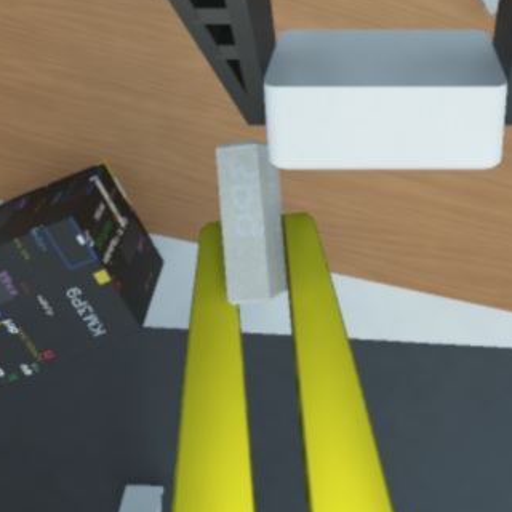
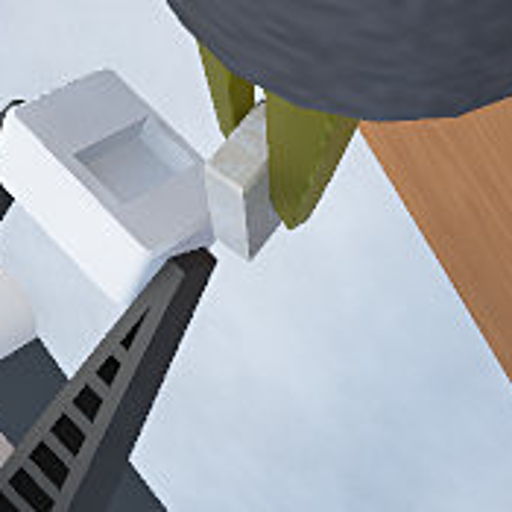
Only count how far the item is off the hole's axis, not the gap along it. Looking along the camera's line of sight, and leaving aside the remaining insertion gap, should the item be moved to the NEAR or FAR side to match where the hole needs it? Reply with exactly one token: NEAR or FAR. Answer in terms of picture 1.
NEAR

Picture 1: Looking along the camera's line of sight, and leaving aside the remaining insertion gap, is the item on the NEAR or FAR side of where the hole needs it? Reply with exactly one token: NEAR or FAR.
FAR

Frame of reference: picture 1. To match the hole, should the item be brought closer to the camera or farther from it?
Closer

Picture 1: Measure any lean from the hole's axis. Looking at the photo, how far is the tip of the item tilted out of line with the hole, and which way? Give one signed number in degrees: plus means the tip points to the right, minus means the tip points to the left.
-3°

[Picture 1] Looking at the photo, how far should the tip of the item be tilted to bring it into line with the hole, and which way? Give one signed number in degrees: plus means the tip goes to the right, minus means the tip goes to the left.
3°

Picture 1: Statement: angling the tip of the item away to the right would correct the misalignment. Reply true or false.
true

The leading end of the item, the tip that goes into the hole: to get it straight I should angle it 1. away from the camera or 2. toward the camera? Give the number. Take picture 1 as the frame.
2

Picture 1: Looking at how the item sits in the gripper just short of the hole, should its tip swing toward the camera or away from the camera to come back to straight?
Its tip should swing 32° toward the camera.

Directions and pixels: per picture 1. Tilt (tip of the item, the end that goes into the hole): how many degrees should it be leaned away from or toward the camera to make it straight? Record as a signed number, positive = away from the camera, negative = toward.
-32°

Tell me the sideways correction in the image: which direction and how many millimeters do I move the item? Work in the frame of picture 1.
Right, 24.7 mm
